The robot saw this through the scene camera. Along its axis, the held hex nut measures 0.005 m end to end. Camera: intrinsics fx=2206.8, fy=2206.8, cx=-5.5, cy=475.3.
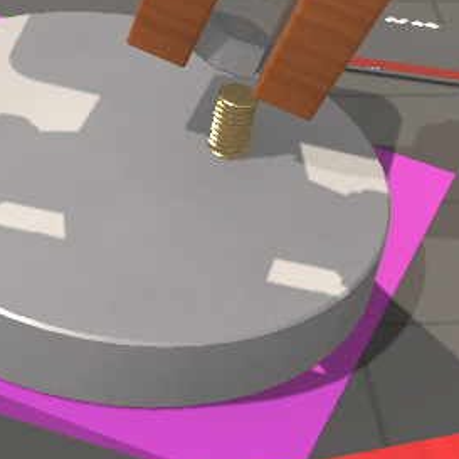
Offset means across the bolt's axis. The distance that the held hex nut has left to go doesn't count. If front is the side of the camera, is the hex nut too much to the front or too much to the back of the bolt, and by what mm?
Too much to the back, 0.8 mm.
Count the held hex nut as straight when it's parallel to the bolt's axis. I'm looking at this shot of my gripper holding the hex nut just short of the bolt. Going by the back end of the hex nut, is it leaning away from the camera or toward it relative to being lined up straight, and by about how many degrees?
Away from the camera, 14.4°
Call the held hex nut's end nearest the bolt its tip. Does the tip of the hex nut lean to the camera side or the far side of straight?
It leans to the camera side, by 14.4°.
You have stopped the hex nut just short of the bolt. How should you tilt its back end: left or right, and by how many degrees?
Left, 12.2°
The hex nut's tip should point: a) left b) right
b
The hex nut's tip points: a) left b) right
a
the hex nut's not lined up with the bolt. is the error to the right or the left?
to the left
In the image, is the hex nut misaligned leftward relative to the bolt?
Yes
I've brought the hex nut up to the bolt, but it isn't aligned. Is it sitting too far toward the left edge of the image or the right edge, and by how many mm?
The left edge, 2.8 mm
